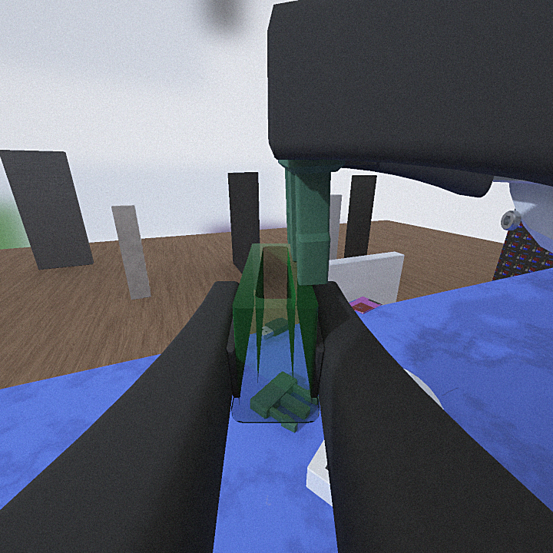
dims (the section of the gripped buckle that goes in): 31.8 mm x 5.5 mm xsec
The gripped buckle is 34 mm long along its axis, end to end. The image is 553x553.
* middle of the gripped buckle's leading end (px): (303, 257)
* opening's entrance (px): (275, 265)
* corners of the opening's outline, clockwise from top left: (263, 246), (287, 246), (296, 298), (254, 298)
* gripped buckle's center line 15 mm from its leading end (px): (302, 191)
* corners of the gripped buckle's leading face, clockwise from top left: (287, 240), (306, 239), (328, 283), (299, 285)
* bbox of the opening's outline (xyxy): [254, 246, 296, 298]
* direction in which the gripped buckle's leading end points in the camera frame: [0.06, 0.91, 0.41]
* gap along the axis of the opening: 1.0 mm
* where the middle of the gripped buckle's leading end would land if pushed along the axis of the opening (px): (303, 261)
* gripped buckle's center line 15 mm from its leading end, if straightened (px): (306, 190)

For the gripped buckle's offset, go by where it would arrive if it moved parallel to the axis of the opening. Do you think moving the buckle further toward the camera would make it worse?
No

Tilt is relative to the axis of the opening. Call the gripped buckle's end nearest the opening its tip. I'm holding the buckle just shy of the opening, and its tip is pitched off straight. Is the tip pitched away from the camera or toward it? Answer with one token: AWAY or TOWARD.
AWAY

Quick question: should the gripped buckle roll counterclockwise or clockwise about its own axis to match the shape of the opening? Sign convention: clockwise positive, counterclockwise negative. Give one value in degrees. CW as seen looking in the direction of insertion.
2

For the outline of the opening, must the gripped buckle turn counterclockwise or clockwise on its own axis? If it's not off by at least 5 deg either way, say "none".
none

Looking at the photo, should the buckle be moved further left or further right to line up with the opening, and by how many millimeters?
Further left, 6.4 mm

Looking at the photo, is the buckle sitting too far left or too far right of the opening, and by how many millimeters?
Too far right, 6.4 mm

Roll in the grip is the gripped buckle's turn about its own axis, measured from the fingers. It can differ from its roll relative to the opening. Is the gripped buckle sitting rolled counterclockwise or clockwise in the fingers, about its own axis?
counterclockwise

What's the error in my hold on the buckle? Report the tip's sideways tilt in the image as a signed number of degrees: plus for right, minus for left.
3°
